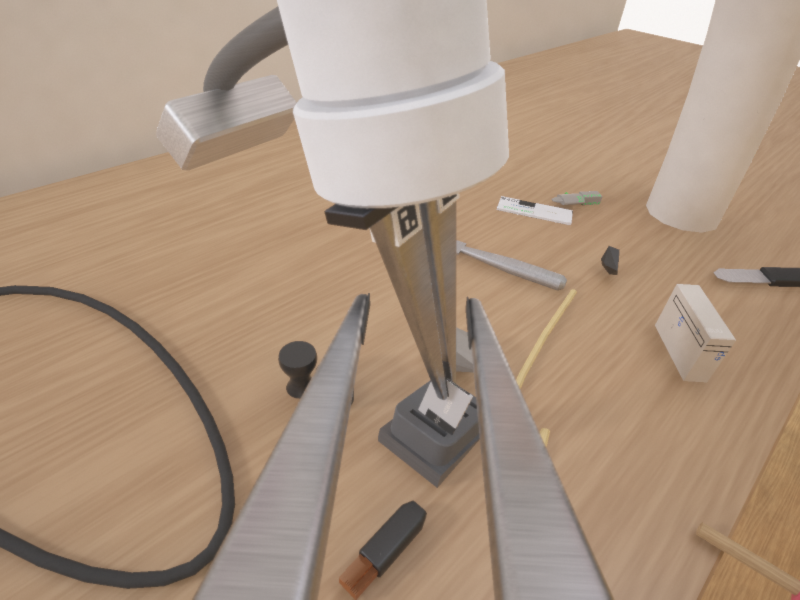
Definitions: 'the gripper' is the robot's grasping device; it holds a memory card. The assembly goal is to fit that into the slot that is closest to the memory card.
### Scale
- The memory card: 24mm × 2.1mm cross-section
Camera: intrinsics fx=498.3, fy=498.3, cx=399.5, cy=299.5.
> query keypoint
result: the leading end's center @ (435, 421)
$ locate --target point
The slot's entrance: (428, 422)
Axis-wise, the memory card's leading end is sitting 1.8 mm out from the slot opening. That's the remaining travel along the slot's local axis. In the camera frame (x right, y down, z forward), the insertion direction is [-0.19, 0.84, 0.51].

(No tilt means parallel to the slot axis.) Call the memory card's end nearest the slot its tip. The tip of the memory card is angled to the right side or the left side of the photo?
It is angled to the left side.

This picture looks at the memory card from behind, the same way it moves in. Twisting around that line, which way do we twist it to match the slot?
Clockwise.

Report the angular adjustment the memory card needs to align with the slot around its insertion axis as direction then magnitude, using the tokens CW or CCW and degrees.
CW 4

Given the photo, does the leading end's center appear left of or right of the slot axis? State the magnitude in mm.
3.8 mm right

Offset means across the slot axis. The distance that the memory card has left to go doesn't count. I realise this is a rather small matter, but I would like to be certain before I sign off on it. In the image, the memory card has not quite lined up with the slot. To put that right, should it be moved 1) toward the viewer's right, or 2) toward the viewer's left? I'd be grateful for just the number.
2

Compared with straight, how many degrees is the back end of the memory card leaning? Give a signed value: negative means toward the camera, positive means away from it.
-3°

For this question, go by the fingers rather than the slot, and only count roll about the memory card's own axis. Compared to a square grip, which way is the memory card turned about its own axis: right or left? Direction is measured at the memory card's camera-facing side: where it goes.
left
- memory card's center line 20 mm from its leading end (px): (446, 398)
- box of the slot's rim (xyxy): [409, 408, 447, 437]
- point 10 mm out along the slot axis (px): (431, 410)
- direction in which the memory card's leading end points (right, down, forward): [-0.27, 0.78, 0.57]
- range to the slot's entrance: 29.6 cm
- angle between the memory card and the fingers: 26 degrees
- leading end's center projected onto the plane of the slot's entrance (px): (434, 423)
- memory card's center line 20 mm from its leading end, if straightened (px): (443, 395)
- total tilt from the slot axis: 7 degrees
